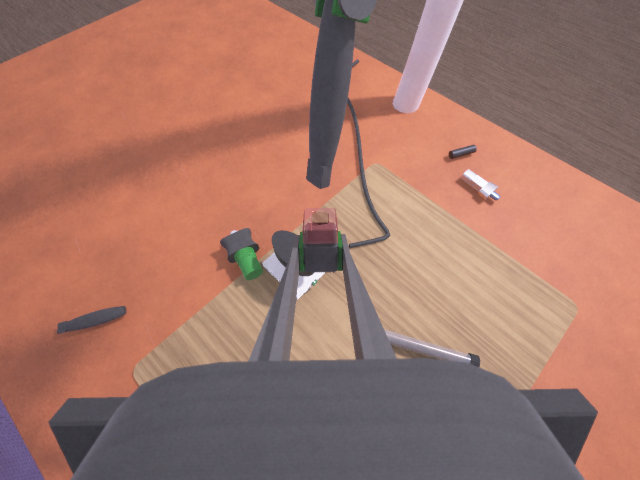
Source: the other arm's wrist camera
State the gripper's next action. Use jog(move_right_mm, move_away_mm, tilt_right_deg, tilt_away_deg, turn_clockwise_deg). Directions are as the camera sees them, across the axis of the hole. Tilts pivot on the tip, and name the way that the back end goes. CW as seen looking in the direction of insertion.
jog(0.4, 0.0, -8, -3, 31)
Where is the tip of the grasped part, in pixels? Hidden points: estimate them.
[318, 183]
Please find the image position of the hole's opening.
[320, 217]
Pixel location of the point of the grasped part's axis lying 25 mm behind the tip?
[326, 121]
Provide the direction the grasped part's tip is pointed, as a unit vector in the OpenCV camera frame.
[-0.12, 0.87, 0.48]
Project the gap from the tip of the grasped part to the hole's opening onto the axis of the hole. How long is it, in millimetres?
16 mm
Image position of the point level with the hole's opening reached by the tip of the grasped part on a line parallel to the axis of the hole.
[319, 217]
